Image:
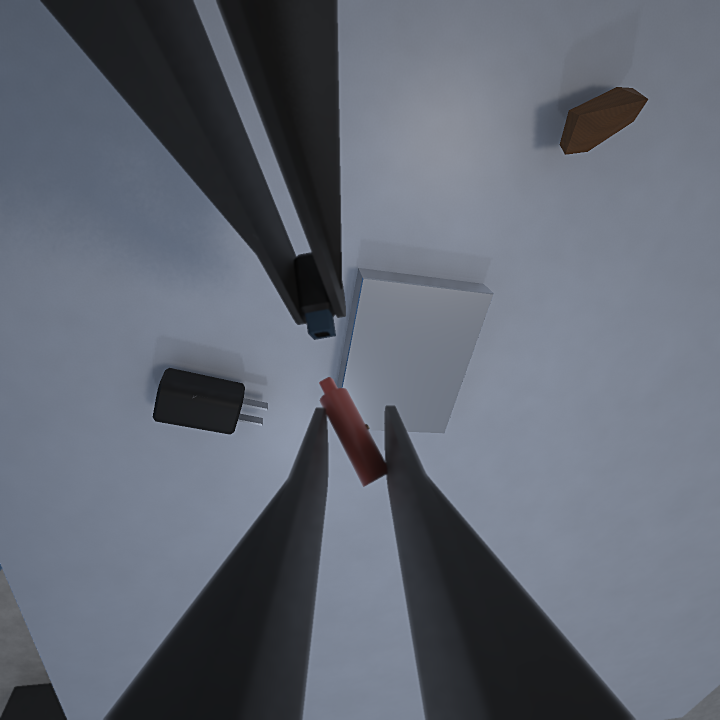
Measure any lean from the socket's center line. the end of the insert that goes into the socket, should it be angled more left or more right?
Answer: right
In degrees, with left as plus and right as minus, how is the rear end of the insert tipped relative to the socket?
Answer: -19°
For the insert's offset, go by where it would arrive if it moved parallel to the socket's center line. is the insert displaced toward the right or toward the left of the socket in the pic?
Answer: toward the left
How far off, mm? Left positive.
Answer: 0.7 mm
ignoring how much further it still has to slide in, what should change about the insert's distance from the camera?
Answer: make it farther
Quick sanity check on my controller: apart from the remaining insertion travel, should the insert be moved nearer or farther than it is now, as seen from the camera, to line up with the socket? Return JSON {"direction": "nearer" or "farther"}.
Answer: {"direction": "farther"}
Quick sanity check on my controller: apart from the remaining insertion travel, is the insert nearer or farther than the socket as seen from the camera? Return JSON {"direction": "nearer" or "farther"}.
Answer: {"direction": "nearer"}
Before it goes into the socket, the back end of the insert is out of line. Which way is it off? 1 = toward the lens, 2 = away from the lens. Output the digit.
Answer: 1
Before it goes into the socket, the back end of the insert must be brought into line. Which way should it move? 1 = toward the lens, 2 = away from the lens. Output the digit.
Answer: 2
